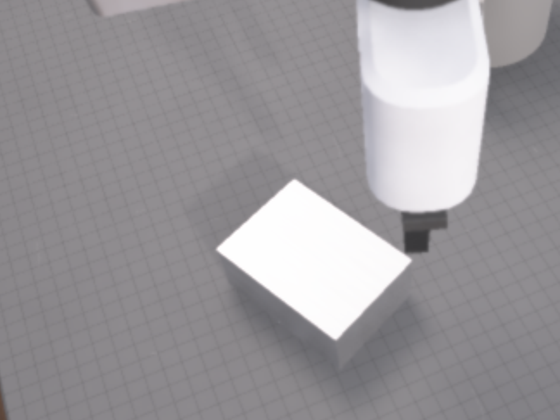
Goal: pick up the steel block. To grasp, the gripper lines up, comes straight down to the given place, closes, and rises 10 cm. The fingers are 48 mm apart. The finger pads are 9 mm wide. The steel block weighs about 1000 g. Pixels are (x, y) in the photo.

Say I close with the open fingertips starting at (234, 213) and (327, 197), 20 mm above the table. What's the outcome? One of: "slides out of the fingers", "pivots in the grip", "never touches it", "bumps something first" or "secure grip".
slides out of the fingers
